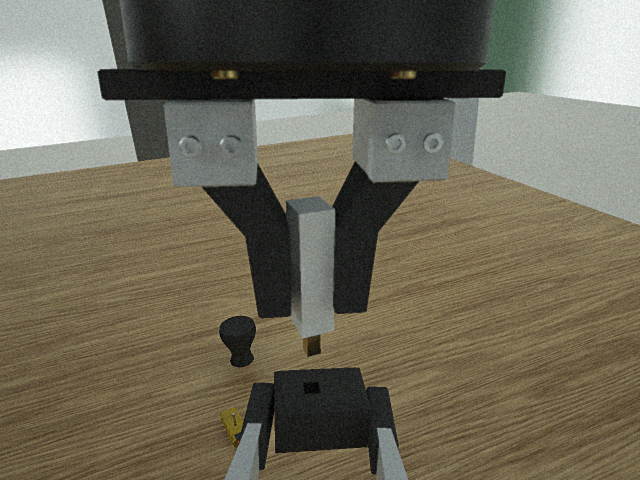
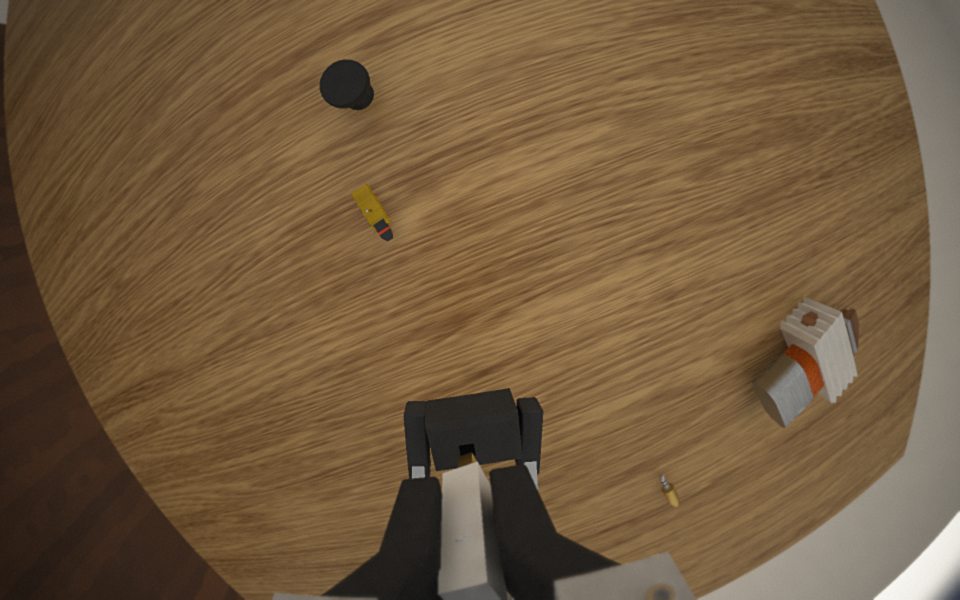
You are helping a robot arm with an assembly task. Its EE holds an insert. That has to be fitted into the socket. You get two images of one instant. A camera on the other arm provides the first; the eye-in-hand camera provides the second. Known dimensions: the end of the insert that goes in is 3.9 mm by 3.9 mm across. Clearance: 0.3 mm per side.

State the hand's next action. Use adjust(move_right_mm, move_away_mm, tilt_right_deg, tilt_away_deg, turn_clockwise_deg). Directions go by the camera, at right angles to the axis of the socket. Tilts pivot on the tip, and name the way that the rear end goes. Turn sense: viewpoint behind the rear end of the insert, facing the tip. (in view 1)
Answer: adjust(0.4, -3.9, 2, 0, 15)
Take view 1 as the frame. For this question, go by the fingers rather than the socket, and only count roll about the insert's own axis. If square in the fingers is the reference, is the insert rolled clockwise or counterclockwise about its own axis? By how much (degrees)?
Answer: 15° counterclockwise
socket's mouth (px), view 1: (311, 387)
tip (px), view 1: (311, 351)
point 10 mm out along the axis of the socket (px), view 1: (312, 359)
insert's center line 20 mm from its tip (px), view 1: (310, 290)
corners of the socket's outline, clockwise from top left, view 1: (303, 382), (318, 381), (320, 393), (304, 393)
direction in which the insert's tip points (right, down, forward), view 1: [0.00, 0.91, 0.41]
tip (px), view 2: (467, 459)
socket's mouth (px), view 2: (467, 450)
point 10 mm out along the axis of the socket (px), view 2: (469, 472)
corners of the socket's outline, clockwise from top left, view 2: (458, 445), (473, 443), (476, 455), (460, 457)
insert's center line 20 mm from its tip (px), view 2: (470, 513)
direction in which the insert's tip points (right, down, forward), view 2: [-0.05, -0.26, 0.97]
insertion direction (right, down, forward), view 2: [-0.09, -0.25, 0.96]
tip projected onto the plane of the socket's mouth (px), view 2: (465, 439)
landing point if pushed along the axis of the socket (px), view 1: (310, 378)
